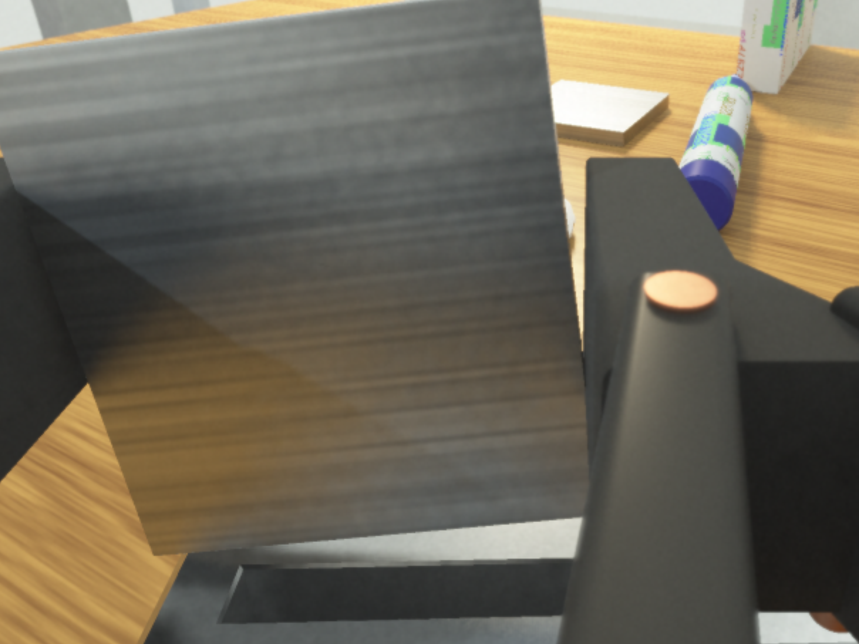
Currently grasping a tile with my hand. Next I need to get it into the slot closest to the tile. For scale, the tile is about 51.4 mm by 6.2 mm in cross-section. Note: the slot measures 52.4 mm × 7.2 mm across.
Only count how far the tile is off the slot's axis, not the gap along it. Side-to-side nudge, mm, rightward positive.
9 mm

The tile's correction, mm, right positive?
9 mm

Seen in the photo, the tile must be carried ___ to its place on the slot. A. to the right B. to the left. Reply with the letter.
A

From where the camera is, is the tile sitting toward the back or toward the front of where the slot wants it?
back

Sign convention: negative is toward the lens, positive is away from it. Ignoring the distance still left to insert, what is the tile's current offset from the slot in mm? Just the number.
8

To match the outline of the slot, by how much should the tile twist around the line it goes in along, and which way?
Anticlockwise, 2°.

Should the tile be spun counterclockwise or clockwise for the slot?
Counterclockwise

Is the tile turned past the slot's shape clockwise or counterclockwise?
clockwise

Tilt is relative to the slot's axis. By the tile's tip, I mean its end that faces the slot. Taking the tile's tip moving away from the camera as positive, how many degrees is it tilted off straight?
-9°

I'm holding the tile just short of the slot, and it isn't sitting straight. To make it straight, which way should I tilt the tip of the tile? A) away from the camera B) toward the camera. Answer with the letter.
A

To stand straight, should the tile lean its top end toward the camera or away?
toward

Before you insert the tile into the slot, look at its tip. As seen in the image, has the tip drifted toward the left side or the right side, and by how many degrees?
The right side, 5 degrees

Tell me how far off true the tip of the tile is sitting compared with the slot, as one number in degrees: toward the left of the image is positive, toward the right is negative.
-5°
